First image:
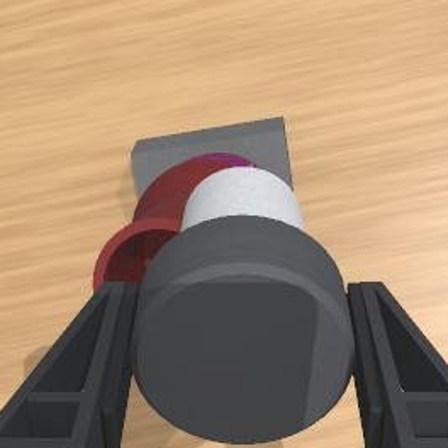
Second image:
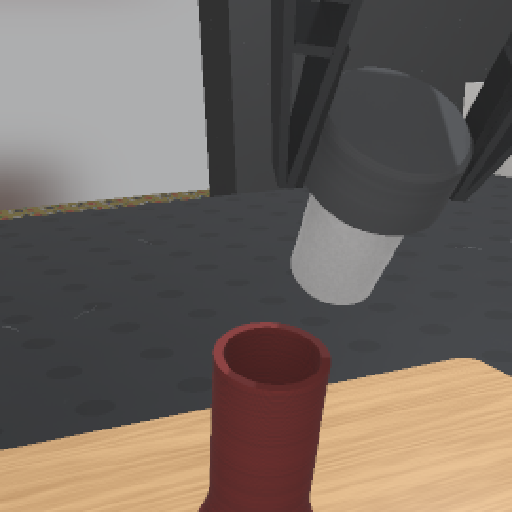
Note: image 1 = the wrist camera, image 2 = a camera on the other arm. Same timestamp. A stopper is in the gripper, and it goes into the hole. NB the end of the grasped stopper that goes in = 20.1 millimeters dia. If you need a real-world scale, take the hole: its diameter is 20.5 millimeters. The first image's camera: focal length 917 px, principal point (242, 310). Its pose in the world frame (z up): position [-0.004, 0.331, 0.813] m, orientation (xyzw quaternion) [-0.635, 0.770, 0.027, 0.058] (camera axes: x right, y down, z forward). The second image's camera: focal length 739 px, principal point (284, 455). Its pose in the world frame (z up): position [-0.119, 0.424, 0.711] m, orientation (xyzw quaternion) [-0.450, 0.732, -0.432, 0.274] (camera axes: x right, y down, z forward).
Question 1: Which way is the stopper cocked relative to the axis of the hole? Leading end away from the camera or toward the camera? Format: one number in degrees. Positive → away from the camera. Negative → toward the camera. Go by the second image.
18
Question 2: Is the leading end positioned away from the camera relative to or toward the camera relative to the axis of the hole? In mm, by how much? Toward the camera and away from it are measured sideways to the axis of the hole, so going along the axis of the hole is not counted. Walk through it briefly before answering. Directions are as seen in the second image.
The second image: leading end at (332, 270), hole at (272, 354)
The first image: leading end at (242, 220), hole at (160, 287)
Let g be the gap along the axis, d the offset away from the second image's camera, and s the offset to the right in the second image
s ≈ 10.4 mm
In the second image it looks 19.0 mm out along the axis: 0.82 g + 0.57 d - 0.02 s = 19.0
In the first image it looks -16.4 mm out along the axis: 0.26 g - 0.89 d - 0.37 s = -16.4
Solving: g = 11.3 mm, d = 17.4 mm
So: away, 17.4 mm
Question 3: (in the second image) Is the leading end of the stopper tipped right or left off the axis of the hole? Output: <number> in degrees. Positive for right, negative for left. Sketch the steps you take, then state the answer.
Leading end at (332, 270)
30 mm back along its center line: (382, 157)
If it were straight, that would be at (354, 125)
The difference has a component of 30.2 px right
At about 5.47 px/mm, that's 30.2 / 5.47 = 5.5 mm
Its back end leans asin(5.5 / 30) = 11° that way, so its leading end points left
So: -11
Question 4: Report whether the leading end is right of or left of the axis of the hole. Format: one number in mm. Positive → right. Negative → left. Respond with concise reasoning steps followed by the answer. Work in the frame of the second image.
Leading end at (332, 270), hole at (272, 354)
Gap along the axis ≈ 11.3 mm
Pushed straight in, it lands at (326, 316)
Its miss has a component of 48.4 px right
Scale that way ≈ 4.65 px/mm
Offset = 48.4 / 4.65 = 10.4 mm
So: 10.4
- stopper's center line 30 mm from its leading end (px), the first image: (242, 327)
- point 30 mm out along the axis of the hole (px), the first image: (125, 328)
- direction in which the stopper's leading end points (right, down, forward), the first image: [0.00, -0.55, 0.84]
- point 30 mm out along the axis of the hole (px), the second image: (285, 216)
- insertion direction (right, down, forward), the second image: [-0.09, 0.74, 0.67]
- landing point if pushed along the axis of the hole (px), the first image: (248, 212)
